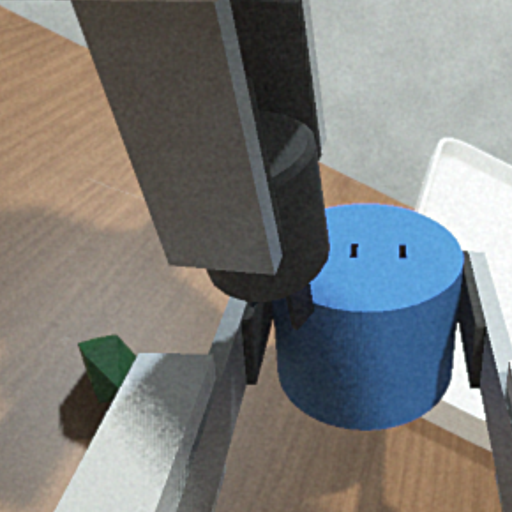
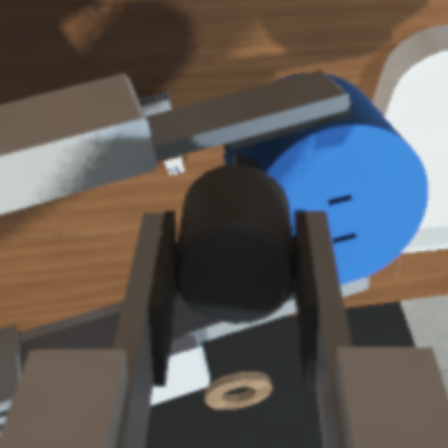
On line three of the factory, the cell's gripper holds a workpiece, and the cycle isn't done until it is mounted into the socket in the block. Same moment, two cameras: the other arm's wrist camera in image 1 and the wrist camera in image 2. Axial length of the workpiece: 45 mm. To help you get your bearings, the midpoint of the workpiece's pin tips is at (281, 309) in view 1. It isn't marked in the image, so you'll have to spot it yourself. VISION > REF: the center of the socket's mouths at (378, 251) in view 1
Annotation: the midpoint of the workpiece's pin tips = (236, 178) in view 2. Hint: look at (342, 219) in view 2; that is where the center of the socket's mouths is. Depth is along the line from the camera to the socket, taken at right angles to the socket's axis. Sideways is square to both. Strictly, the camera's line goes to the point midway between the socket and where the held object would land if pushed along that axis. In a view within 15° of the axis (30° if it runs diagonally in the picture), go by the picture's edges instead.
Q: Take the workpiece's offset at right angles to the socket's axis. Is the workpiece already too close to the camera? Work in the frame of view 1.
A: Yes
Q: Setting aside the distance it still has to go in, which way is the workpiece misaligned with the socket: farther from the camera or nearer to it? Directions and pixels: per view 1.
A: Nearer
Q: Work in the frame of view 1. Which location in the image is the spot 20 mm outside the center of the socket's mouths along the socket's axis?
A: (379, 182)
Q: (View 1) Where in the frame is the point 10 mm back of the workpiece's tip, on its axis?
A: (274, 278)
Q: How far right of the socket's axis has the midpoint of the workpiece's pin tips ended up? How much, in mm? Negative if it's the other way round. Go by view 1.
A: -23.7
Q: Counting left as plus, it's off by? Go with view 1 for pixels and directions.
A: 23.7 mm
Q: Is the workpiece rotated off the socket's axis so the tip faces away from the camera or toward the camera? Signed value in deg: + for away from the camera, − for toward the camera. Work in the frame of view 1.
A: 11.6
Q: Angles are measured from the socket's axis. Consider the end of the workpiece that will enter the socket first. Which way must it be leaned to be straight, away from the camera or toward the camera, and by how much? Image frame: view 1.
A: Toward the camera, 11.6°
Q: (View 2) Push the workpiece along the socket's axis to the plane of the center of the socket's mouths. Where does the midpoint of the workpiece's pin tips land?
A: (235, 175)
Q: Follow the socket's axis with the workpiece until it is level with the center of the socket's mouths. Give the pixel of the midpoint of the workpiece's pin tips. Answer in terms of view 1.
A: (281, 314)
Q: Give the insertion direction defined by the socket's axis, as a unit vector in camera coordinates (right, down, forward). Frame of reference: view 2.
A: [-0.22, -0.44, 0.87]
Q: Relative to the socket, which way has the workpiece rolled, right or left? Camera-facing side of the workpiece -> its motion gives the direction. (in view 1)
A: Left
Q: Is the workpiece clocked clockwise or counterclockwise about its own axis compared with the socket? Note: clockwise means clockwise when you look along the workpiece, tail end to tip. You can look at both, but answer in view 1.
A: Clockwise
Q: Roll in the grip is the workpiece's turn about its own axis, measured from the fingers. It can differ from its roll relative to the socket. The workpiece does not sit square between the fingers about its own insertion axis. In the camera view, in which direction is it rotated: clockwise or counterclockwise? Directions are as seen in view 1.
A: Clockwise
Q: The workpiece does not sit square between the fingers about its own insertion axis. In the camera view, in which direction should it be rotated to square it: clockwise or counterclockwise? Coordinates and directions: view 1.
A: Counterclockwise
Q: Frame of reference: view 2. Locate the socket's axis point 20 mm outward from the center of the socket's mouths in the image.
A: (367, 260)
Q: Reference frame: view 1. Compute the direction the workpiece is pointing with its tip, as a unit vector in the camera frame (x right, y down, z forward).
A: [0.06, 0.76, 0.64]
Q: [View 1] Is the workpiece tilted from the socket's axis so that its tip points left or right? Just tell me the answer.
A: Right
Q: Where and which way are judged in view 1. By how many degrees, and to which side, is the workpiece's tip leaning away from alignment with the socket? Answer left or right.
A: 4.5 degrees, right
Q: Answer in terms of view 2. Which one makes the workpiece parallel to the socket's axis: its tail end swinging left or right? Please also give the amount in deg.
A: 10.4° right
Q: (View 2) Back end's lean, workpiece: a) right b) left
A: b
